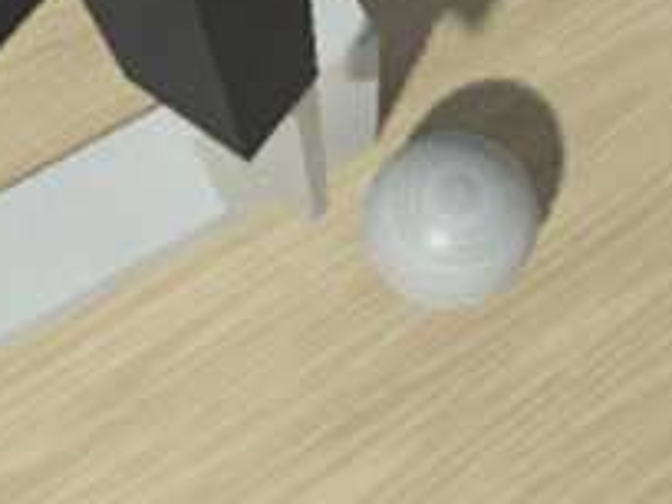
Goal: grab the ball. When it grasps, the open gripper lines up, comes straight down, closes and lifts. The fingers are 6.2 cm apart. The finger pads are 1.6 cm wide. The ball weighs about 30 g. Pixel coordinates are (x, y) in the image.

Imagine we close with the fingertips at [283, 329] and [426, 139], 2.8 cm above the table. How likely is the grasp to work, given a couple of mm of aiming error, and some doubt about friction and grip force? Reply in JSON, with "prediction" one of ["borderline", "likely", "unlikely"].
{"prediction": "unlikely"}
